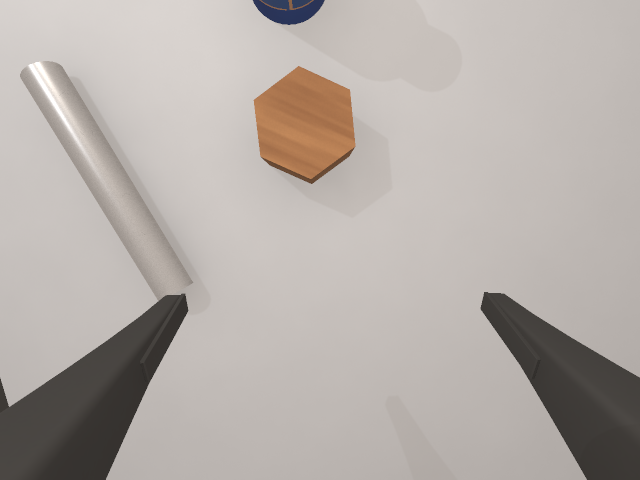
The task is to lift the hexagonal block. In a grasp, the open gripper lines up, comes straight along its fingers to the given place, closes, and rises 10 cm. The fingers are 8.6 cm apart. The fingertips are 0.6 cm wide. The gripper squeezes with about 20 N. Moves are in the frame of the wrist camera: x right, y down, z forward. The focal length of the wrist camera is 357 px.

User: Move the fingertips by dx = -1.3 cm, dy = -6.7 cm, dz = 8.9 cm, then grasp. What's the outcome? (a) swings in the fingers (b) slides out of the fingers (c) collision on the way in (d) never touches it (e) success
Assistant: e

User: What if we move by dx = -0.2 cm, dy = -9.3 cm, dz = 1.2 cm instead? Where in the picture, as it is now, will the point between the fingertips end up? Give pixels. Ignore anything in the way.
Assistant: (328, 9)

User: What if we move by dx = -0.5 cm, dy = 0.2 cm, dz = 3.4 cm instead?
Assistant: (317, 290)
